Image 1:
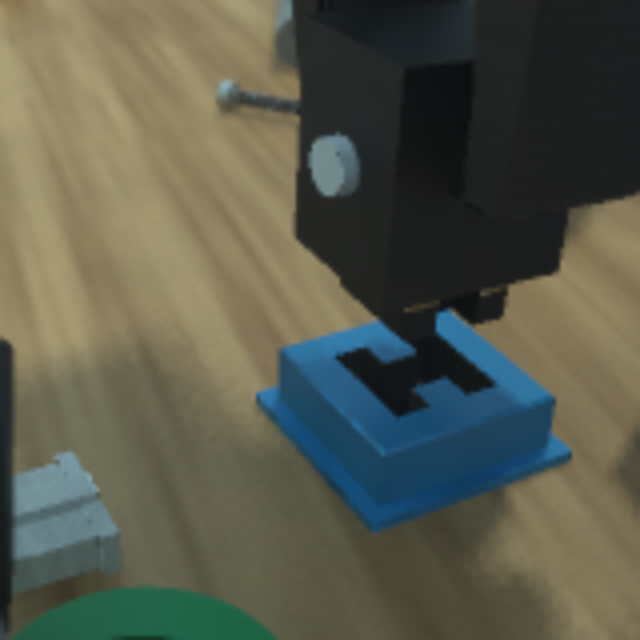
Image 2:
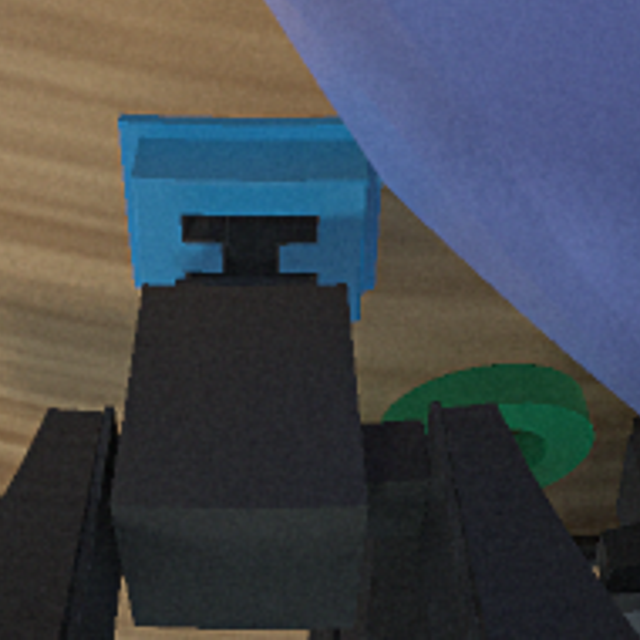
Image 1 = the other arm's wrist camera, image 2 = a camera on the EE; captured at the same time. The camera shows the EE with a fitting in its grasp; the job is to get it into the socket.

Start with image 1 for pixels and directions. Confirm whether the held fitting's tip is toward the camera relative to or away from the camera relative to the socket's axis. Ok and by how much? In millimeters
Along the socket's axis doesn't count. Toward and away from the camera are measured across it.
0.0 mm

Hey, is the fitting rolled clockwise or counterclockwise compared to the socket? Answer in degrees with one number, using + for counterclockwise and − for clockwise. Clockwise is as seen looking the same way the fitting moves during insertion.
0

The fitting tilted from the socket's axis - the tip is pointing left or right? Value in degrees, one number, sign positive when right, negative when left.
-3

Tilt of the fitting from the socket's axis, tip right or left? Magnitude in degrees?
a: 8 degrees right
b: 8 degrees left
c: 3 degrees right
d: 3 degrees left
d
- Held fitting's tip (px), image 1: (420, 303)
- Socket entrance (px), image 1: (415, 370)
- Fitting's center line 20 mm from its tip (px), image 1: (440, 128)
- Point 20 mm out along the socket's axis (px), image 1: (426, 205)
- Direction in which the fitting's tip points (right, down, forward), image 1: [0.01, 0.78, 0.63]
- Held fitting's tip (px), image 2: (247, 318)
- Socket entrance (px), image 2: (250, 259)
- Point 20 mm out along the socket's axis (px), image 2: (242, 408)
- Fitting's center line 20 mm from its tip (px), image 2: (243, 478)
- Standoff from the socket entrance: 8.5 mm
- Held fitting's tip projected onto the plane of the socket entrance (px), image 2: (250, 259)
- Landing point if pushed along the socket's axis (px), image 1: (415, 370)
